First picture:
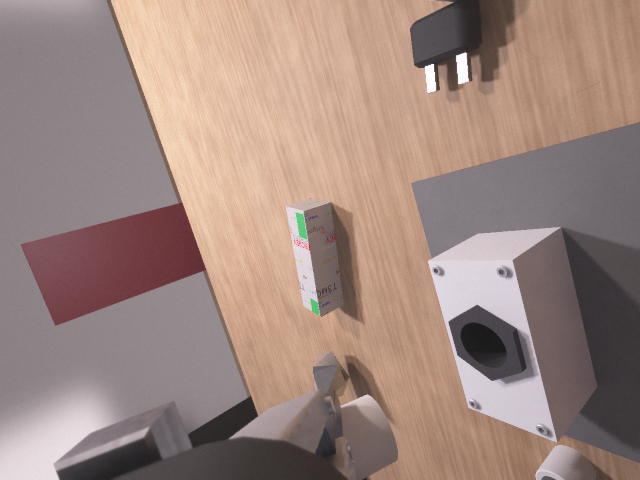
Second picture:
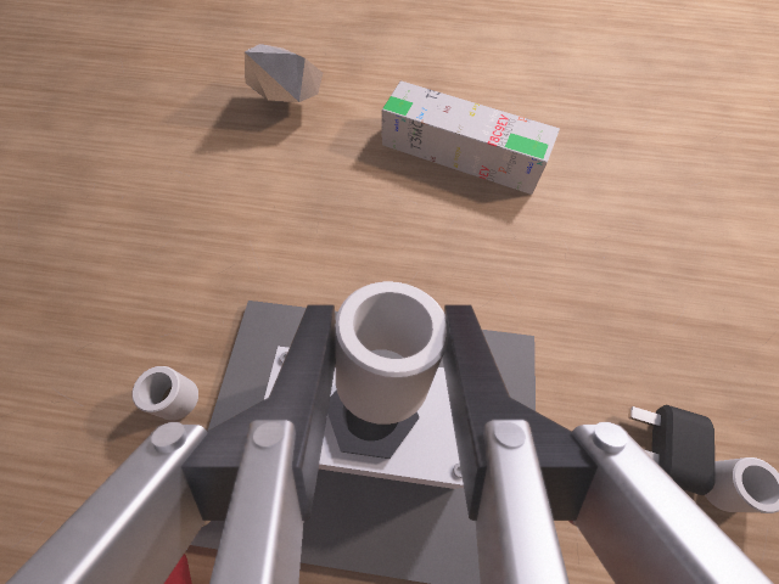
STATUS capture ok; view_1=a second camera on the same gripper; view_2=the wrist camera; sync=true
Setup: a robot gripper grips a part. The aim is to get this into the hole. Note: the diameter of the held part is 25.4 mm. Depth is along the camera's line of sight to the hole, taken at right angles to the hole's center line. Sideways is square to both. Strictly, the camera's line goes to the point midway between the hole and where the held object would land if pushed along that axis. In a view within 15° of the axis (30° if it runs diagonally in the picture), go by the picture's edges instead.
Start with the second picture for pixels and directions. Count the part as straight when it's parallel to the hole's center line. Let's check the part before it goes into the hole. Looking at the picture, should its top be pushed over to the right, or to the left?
Left
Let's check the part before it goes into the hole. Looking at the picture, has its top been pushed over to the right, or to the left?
Right
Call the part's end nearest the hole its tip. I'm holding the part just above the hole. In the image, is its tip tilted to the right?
No
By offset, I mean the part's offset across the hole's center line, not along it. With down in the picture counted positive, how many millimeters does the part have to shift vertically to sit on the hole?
-6.4 mm
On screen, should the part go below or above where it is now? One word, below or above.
above
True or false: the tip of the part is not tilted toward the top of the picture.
True
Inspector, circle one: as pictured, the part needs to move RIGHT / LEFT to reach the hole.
Left
